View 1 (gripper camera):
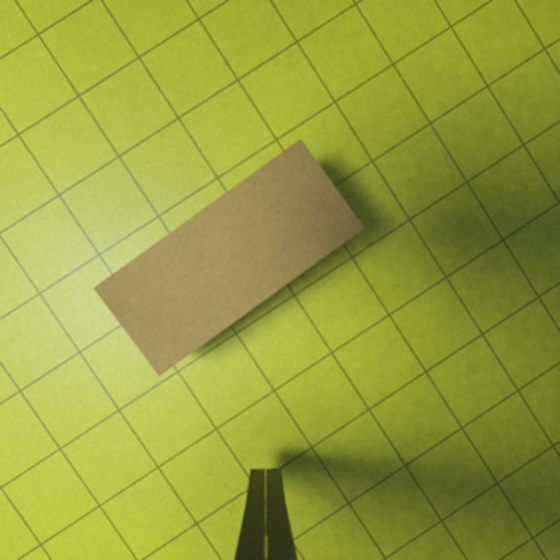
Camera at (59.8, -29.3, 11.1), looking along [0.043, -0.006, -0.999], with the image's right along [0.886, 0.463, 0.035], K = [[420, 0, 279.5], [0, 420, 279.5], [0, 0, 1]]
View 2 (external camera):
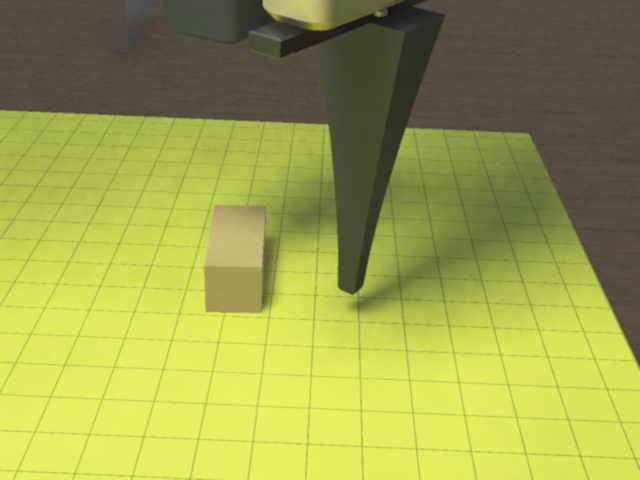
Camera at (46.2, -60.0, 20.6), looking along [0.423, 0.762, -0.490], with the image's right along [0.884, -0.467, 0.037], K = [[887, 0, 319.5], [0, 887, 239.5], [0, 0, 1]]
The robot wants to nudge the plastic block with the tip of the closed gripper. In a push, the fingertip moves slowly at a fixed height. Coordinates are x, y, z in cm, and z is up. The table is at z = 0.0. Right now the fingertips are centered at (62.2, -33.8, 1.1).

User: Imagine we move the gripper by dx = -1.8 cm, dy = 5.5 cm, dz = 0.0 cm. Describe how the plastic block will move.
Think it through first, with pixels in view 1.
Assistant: The push goes from (265, 481) to (306, 241).
In view 1, it goes mostly up.
The center of mass is at (233, 258).
The push's line passes right of the center of mass.
Pushing up, right of the center of mass, turns it counterclockwise.
Answer: It slides, and turns counterclockwise by about 20° (seen from above).

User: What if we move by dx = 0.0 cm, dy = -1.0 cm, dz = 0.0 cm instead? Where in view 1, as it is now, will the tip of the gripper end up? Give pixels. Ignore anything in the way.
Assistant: (245, 519)

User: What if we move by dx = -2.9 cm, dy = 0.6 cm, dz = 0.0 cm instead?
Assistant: (169, 403)
